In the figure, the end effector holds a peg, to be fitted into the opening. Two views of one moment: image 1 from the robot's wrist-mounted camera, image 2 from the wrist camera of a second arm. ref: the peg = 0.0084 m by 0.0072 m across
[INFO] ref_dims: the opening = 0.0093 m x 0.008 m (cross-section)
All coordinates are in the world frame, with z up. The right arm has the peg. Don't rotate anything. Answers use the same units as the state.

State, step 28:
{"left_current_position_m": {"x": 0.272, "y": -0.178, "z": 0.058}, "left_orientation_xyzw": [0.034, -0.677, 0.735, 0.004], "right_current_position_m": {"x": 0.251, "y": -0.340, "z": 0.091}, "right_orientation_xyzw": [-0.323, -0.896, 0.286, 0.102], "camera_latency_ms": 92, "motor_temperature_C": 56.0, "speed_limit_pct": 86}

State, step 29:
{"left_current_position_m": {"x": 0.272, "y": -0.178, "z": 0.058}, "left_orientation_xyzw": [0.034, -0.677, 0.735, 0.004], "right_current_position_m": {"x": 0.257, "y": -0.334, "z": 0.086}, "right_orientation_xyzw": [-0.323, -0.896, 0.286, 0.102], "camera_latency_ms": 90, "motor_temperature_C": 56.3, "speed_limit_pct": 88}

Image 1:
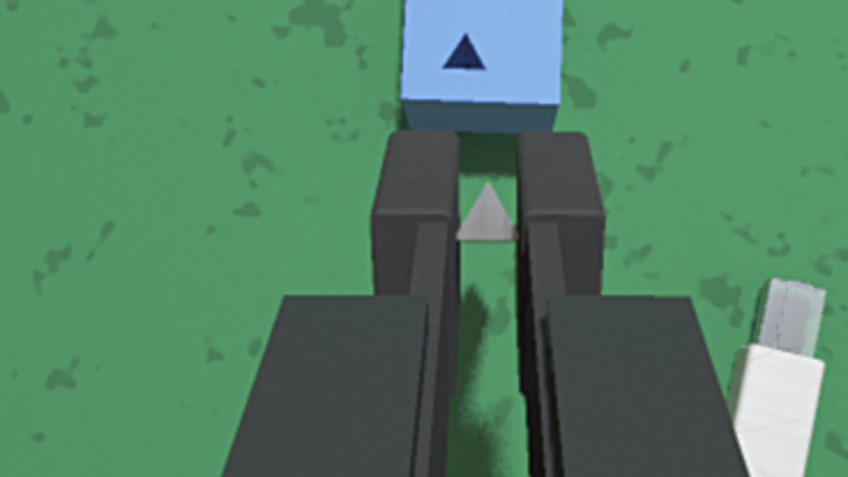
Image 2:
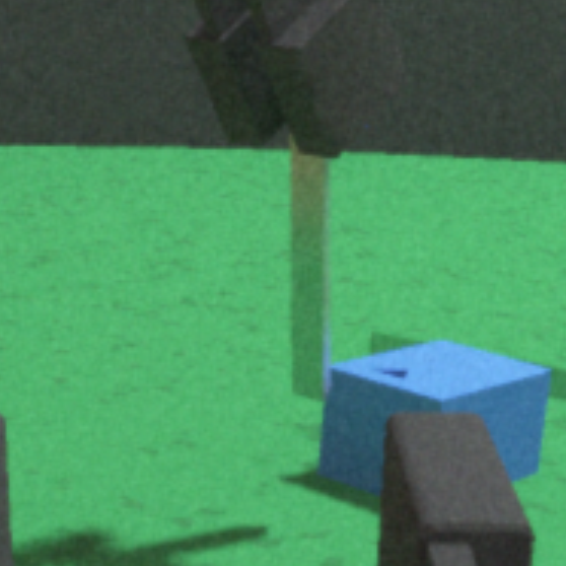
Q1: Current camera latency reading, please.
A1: 90 ms
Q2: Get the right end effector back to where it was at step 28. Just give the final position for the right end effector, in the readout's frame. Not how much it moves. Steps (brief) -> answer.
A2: Now at {"x": 0.257, "y": -0.334, "z": 0.086}
Move by {"x": -0.006, "y": -0.006, "z": 0.005}
x: 0.257 - 0.006 = 0.251
y: -0.334 - 0.006 = -0.340
z: 0.086 + 0.005 = 0.091
Final answer: {"x": 0.251, "y": -0.340, "z": 0.091}
